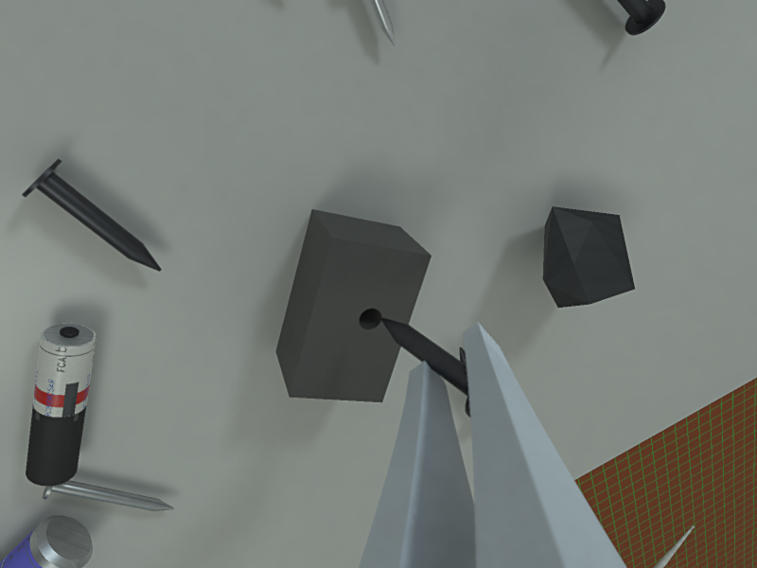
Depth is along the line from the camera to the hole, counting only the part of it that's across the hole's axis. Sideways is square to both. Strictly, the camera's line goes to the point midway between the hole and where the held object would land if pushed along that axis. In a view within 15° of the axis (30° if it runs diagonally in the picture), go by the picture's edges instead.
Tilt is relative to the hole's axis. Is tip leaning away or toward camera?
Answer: toward
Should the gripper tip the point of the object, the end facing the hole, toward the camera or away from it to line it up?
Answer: Away from it
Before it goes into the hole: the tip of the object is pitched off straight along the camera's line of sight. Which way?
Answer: Toward the lens
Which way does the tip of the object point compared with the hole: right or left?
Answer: Left
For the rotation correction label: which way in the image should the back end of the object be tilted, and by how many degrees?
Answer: Left, 15°
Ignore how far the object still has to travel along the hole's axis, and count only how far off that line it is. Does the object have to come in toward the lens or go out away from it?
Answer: out
